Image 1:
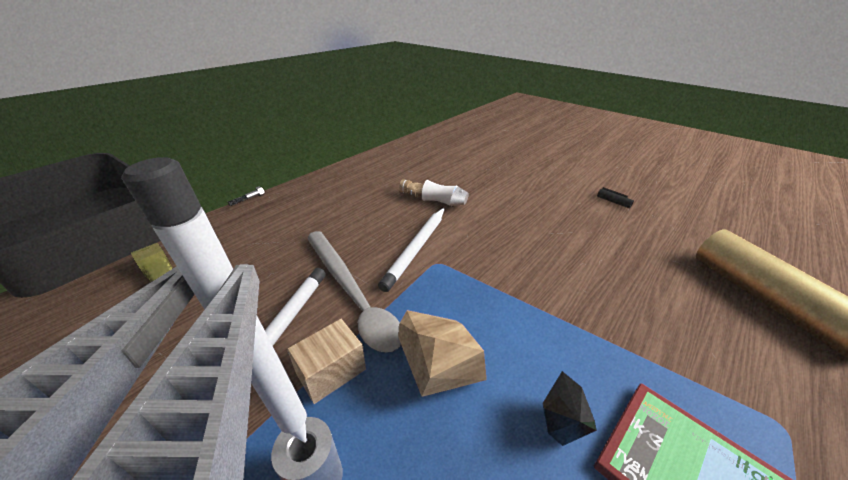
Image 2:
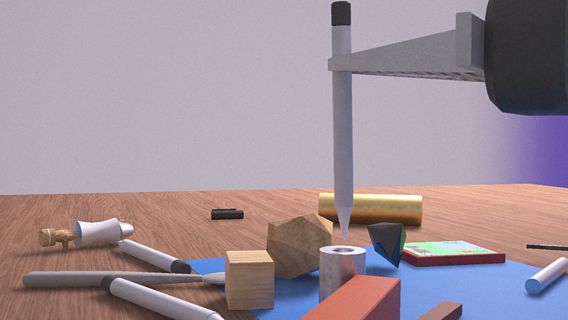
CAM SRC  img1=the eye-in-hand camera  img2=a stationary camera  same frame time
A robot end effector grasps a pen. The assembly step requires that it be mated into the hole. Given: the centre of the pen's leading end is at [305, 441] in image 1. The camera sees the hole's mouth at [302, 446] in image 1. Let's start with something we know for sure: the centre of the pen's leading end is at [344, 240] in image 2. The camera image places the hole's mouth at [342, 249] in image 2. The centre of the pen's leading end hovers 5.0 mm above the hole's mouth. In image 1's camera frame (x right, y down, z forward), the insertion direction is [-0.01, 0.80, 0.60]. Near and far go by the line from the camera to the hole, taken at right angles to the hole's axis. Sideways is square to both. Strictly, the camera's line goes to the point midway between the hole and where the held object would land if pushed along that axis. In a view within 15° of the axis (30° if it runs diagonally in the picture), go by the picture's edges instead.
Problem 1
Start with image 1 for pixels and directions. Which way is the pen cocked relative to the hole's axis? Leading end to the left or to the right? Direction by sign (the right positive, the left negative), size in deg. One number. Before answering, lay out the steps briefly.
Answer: Leading end at [305, 441]
50 mm back along its center line: [267, 374]
If it were straight, that would be at [275, 375]
The difference has a component of 7.6 px to the left
At about 3.39 px/mm, that's 7.6 / 3.39 = 2.2 mm
Its tail end leans asin(2.2 / 50) = 3° that way, so its leading end points to the right
Answer: 3
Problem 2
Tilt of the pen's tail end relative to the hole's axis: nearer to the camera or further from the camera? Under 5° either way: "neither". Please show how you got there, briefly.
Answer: Leading end at [305, 441]
50 mm back along its center line: [267, 374]
If it were straight, that would be at [275, 375]
The difference has a component of 4.5 px further from the camera
At about 2.36 px/mm, that's 4.5 / 2.36 = 1.9 mm
Its tail end leans asin(1.9 / 50) = 2° that way, so its leading end points nearer to the camera
Answer: neither
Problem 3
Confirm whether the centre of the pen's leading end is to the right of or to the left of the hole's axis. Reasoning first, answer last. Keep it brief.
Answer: Leading end at [305, 441], hole at [302, 446]
Gap along the axis ≈ 5.0 mm
Pushed straight in, it lands at [307, 446]
Its miss has a component of 4.9 px to the right
Scale that way ≈ 2.69 px/mm
Offset = 4.9 / 2.69 = 1.8 mm
Answer: Right
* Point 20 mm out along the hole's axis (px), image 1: [291, 424]
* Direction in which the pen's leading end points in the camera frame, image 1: [0.05, 0.80, 0.59]
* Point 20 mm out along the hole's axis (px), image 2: [343, 213]
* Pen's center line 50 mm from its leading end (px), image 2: [343, 148]
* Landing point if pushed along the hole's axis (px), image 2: [344, 249]
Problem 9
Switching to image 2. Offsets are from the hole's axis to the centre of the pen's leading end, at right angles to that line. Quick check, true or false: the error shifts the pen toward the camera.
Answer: False
